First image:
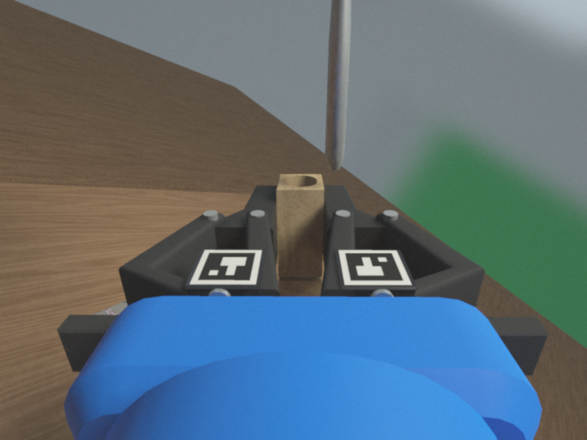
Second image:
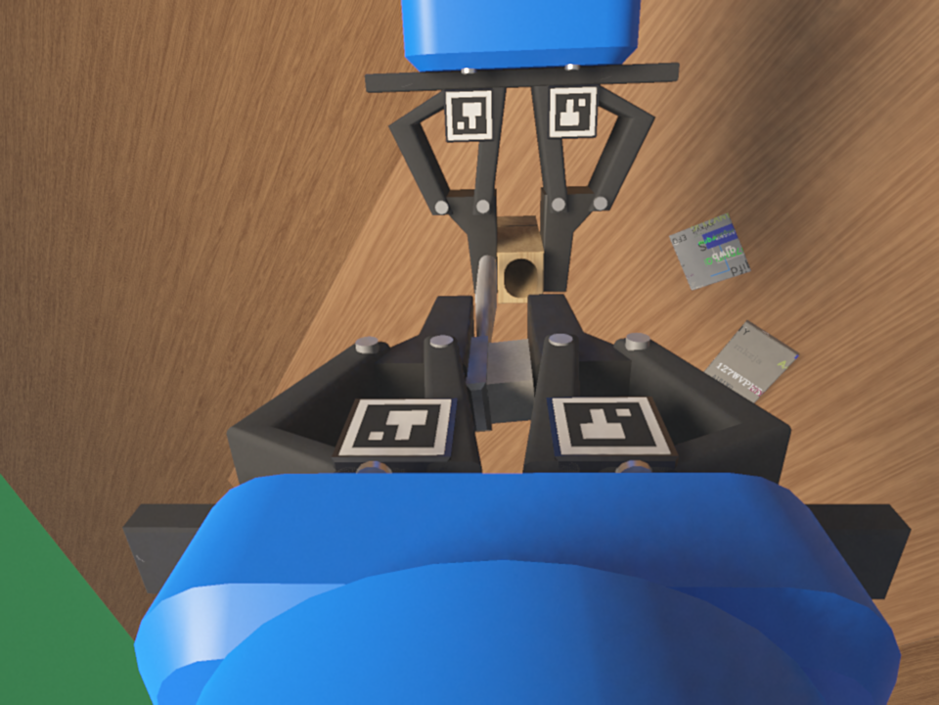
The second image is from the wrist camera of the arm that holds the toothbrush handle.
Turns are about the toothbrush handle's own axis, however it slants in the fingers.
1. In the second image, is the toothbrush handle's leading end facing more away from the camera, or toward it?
away
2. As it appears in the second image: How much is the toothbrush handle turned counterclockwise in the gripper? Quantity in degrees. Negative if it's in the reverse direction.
5.6
